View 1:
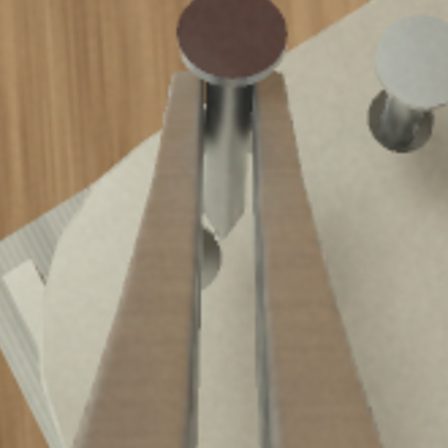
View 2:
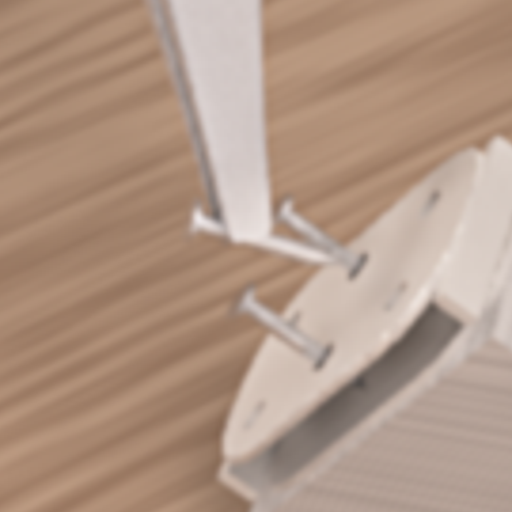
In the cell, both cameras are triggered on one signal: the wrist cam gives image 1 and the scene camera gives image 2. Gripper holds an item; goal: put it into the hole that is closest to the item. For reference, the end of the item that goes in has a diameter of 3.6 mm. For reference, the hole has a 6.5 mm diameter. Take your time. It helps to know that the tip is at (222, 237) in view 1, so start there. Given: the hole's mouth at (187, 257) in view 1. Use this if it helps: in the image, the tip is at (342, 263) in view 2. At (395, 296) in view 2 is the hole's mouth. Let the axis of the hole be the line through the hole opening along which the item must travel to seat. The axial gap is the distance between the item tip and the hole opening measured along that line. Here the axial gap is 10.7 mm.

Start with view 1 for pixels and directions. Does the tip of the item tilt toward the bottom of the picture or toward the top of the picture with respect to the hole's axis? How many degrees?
Down, 19 degrees

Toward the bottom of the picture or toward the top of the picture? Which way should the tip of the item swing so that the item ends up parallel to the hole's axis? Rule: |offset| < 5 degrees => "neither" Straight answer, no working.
Up
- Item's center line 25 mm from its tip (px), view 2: (211, 226)

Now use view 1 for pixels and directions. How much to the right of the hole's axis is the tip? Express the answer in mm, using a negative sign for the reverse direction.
3.4

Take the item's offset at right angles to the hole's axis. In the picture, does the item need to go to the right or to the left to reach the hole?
It needs to go to the left.
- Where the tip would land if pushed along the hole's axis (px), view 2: (390, 296)
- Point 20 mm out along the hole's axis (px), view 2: (306, 234)
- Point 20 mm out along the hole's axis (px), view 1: (178, 213)
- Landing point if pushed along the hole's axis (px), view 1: (223, 259)

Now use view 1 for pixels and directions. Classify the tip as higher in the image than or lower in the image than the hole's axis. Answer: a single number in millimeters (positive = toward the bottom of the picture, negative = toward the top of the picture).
0.2

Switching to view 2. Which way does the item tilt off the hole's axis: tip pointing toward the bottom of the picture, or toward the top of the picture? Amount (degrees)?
Up, 19 degrees

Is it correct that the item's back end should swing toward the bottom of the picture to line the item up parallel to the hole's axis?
No

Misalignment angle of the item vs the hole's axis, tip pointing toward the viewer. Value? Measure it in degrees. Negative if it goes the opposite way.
-2
